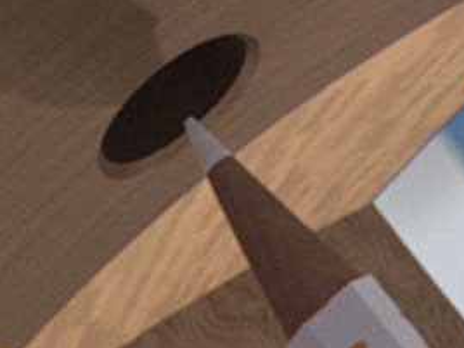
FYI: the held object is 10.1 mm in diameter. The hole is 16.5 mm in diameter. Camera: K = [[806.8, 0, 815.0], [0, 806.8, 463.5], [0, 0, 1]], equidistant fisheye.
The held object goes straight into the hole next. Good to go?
Yes. It's lined up and straight, so slide it straight in.

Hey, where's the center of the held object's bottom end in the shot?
(188,121)

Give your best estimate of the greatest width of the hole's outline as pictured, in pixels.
181 px

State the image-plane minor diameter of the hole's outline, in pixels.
70 px

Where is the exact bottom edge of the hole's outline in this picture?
(111,167)

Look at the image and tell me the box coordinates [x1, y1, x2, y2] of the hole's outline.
[107, 41, 251, 171]

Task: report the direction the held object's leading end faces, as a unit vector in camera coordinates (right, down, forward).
[-0.56, -0.73, -0.39]

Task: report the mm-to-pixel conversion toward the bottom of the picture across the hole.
11.0

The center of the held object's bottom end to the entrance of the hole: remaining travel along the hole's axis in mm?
2.0 mm

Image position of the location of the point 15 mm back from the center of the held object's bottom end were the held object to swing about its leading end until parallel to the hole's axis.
(275,242)

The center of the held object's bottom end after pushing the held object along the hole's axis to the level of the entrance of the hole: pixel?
(178,105)

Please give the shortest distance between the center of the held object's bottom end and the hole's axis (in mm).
0.6 mm
